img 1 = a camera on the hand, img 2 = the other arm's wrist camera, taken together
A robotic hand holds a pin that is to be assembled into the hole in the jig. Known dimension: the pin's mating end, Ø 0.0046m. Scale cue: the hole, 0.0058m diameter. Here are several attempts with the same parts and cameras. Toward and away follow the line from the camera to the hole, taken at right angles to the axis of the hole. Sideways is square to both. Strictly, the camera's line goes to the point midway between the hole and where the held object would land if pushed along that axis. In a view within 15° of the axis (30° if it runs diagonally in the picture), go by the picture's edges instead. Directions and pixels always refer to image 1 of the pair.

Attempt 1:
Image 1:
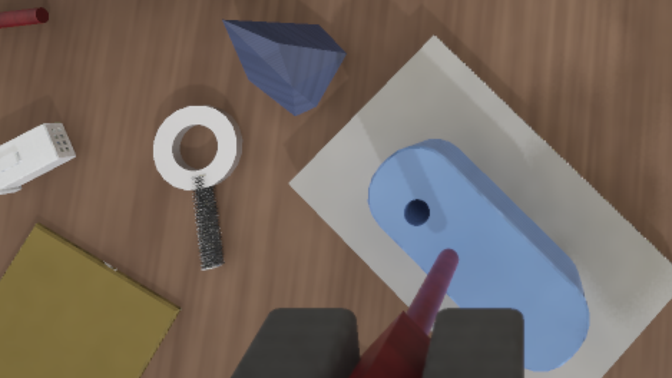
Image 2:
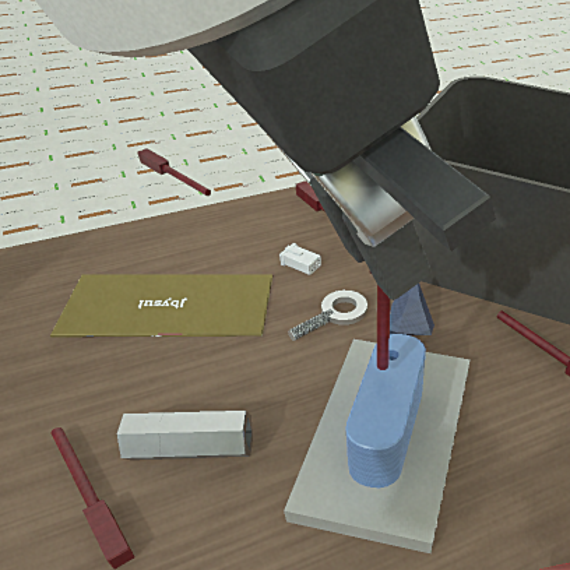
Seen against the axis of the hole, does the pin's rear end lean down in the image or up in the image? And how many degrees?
0 degrees

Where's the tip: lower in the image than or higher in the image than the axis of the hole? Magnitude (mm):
8.7 mm lower
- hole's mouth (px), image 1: [416, 212]

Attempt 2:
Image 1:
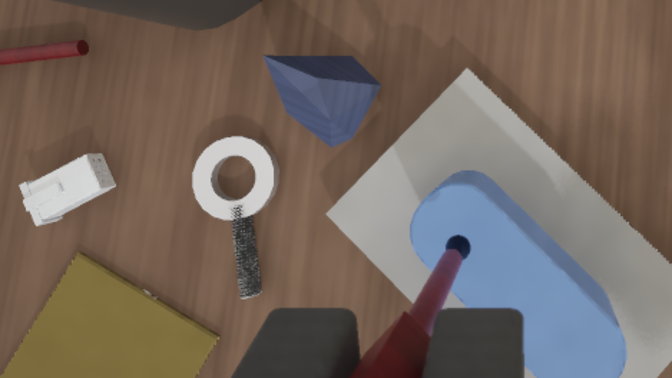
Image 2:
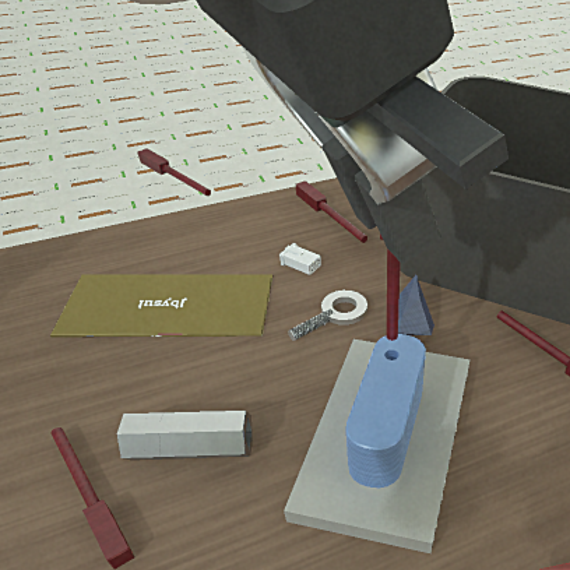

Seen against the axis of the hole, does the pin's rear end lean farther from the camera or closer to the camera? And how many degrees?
0 degrees

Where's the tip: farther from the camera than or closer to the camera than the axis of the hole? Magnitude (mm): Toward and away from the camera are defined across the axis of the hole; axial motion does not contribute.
0.0 mm
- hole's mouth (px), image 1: [457, 248]

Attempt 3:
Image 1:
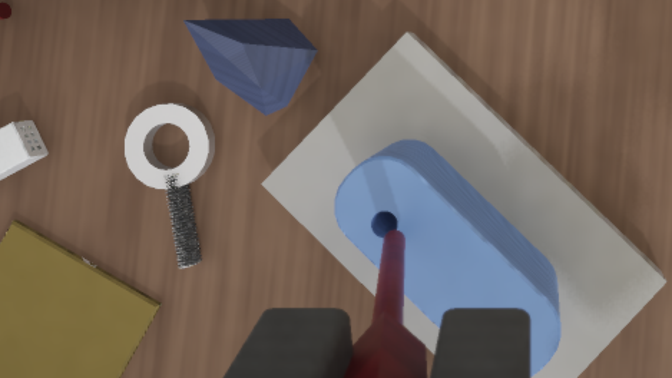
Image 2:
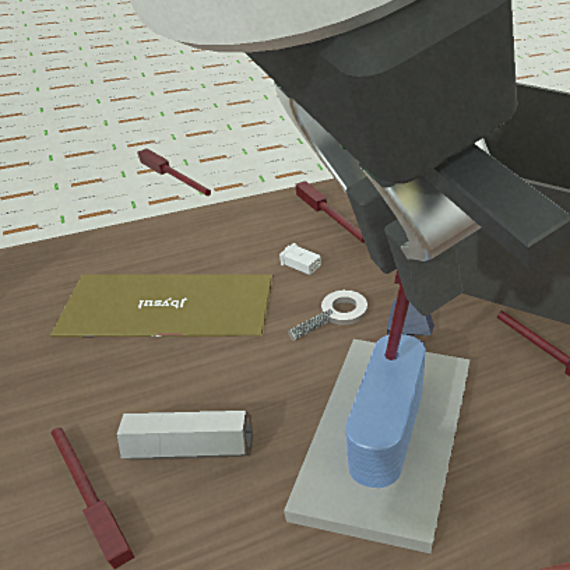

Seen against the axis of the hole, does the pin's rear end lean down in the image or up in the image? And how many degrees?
0 degrees

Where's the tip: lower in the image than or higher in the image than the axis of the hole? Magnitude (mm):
2.4 mm lower
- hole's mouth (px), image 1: [384, 224]

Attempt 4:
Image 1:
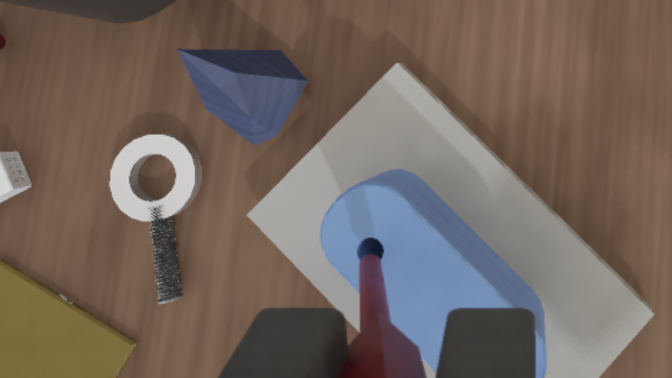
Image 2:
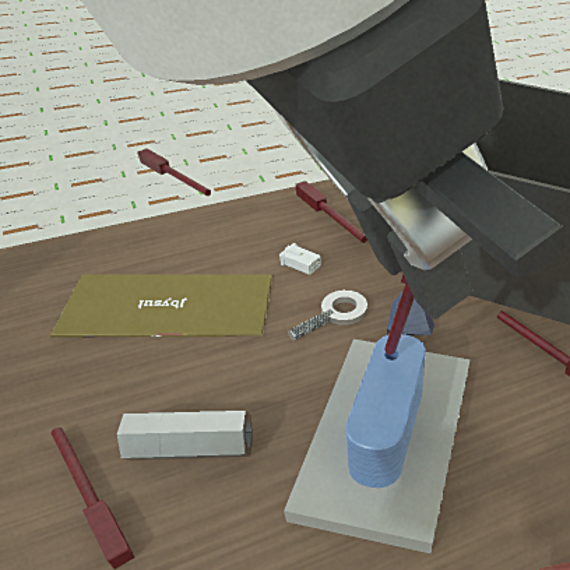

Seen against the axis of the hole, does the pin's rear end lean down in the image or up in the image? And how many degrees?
1 degree up

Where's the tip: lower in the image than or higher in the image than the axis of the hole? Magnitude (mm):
1.6 mm lower
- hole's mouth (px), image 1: [370, 251]

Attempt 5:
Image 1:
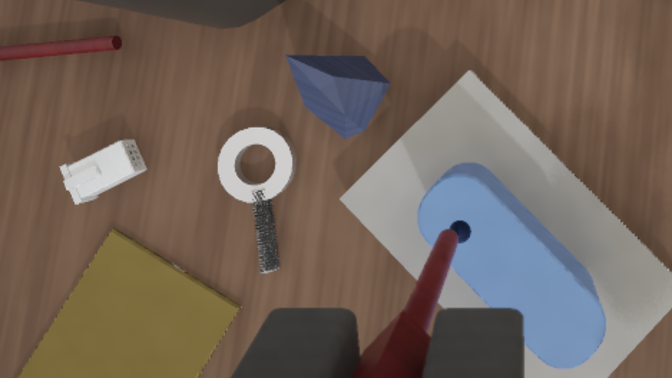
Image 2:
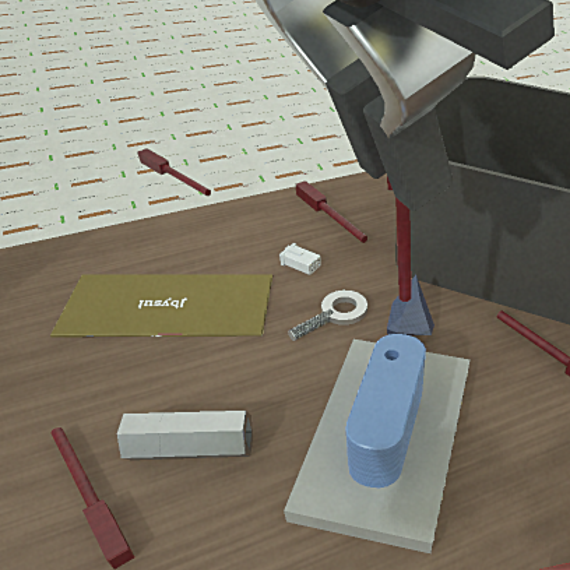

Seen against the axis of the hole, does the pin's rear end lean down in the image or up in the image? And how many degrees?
4 degrees down

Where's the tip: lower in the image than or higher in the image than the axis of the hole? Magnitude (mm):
4.9 mm higher
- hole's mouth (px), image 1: [459, 231]
